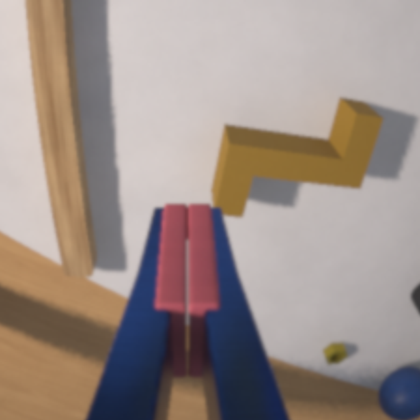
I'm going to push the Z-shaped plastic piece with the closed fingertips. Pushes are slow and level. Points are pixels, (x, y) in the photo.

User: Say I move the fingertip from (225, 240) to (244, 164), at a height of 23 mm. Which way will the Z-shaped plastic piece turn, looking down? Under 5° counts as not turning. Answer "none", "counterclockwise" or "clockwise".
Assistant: clockwise
